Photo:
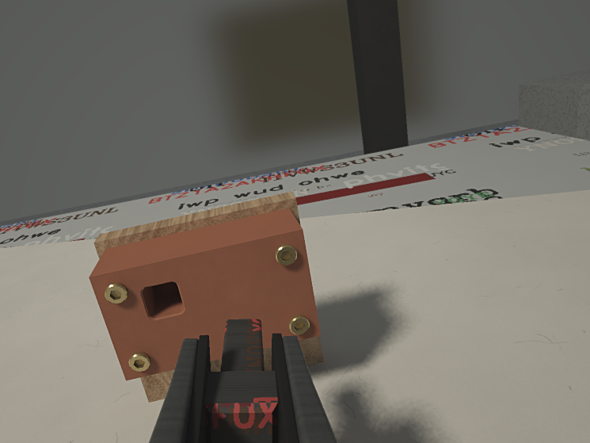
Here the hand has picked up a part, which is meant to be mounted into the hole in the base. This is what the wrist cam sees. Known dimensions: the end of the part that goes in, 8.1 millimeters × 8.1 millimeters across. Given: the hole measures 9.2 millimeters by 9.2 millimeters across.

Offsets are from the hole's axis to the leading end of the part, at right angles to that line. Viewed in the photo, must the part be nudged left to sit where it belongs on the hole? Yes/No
Yes

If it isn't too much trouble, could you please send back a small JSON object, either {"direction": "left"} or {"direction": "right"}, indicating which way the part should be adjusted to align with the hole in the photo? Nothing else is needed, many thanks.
{"direction": "left"}

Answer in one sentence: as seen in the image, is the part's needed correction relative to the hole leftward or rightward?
Its needed correction is leftward.

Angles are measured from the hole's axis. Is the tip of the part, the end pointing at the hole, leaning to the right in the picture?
Yes

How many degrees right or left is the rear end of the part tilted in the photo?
6° left.

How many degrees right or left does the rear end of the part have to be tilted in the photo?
6° right.

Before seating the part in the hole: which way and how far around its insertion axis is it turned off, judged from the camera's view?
clockwise 11°

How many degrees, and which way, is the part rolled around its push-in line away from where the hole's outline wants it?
11° clockwise.

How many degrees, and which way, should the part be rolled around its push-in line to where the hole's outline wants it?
11° counterclockwise.

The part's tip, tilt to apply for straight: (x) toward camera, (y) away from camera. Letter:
x

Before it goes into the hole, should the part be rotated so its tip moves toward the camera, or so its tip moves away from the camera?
It should be rotated so its tip moves toward the camera.
